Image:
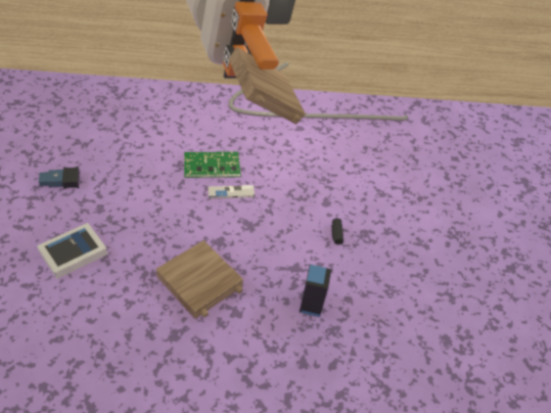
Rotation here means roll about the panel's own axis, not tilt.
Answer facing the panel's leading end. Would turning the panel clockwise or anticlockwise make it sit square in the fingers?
Anticlockwise
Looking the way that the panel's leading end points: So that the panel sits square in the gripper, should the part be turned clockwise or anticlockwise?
Clockwise
